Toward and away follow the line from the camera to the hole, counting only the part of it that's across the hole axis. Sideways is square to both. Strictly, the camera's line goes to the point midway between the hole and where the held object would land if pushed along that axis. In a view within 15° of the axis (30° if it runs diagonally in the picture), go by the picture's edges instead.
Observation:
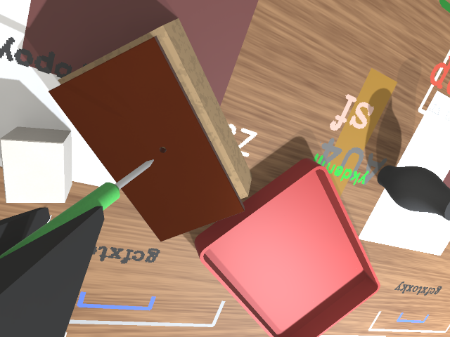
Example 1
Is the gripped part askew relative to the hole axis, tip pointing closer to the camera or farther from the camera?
closer
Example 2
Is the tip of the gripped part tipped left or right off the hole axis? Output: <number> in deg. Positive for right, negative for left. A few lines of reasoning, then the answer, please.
Tip at (153, 159)
30 mm back along its center line: (108, 193)
If it were straight, that would be at (138, 194)
The difference has a component of 29.3 px left
At about 2.58 px/mm, that's 29.3 / 2.58 = 11.4 mm
Its tail end leans asin(11.4 / 30) = 22° that way, so its tip points right
Answer: 22
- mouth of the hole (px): (162, 149)
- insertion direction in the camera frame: [-0.02, -0.50, 0.87]
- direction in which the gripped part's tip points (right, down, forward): [0.42, -0.48, 0.77]
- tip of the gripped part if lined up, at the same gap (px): (157, 163)
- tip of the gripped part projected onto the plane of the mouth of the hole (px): (159, 146)
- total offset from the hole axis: 2.5 mm
